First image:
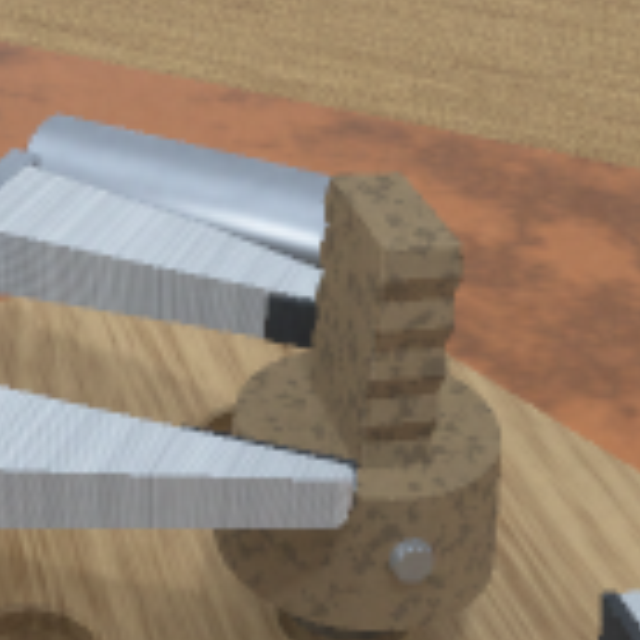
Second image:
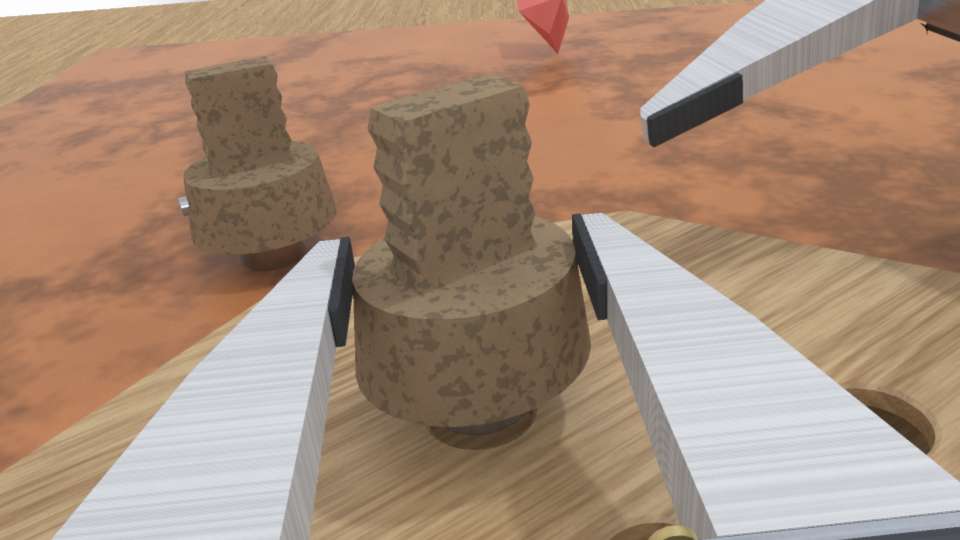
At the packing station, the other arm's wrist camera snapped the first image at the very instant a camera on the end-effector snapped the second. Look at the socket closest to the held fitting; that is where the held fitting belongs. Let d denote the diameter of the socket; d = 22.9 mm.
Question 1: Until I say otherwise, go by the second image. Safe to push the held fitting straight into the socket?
Yes. It's lined up and straight, so guide it straight in.
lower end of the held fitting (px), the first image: [345, 600]
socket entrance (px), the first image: [344, 611]
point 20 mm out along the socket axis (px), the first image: [356, 515]
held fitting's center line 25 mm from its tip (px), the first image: [361, 476]
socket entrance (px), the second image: [479, 410]
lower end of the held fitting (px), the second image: [479, 401]
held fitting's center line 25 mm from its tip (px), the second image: [469, 304]
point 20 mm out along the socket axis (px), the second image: [472, 334]
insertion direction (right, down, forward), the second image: [0.08, 0.86, 0.50]
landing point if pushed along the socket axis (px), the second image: [479, 410]
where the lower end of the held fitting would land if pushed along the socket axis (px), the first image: [344, 611]
